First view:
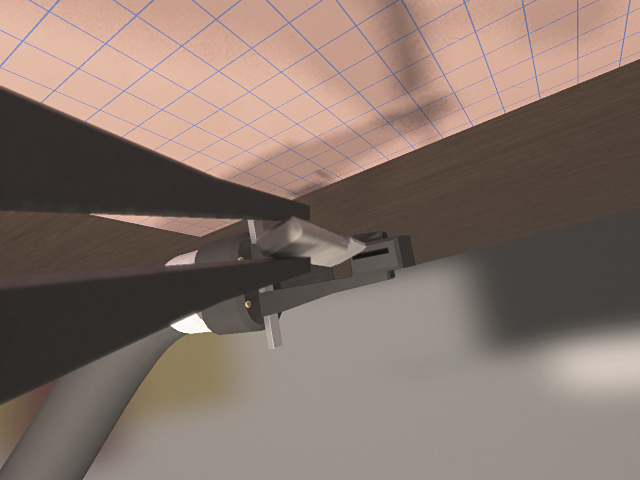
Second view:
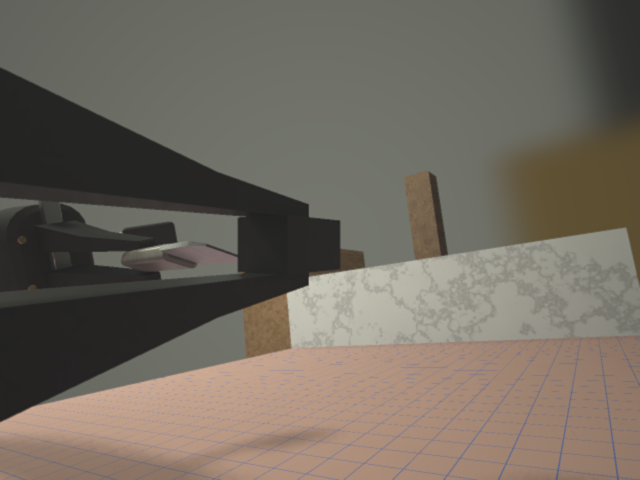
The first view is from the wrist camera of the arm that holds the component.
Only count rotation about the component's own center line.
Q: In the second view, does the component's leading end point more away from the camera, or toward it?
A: toward

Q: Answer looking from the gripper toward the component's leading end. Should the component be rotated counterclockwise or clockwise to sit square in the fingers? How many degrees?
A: 28.8° clockwise

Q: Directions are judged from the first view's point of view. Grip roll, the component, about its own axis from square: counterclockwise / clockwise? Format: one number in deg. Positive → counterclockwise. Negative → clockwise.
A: 28.8

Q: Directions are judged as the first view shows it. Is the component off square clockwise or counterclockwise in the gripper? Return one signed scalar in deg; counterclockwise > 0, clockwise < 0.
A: 28.8
